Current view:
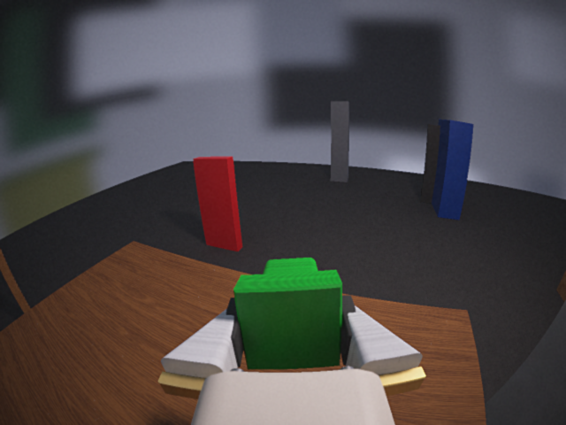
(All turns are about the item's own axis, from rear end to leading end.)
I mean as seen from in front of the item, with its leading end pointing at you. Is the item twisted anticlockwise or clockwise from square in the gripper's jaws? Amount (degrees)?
clockwise, 3°
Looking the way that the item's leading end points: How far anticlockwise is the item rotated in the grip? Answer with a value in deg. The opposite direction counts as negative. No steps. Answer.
3
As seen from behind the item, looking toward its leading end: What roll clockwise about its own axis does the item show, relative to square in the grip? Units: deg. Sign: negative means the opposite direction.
-3
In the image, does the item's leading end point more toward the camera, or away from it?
away
